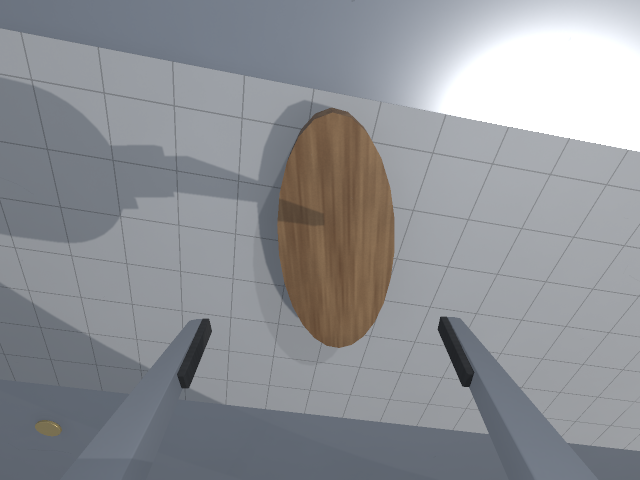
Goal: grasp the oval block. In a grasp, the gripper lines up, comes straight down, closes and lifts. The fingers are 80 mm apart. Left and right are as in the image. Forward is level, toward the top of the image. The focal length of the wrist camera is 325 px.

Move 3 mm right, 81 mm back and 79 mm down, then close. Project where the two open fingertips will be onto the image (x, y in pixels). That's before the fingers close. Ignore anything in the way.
(268, 332) and (385, 331)

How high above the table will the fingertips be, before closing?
3 mm

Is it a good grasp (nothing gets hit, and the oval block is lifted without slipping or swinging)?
No.

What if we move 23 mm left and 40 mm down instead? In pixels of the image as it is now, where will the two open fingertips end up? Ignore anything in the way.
(188, 262) and (361, 260)

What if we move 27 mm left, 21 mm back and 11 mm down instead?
(160, 343) and (354, 342)
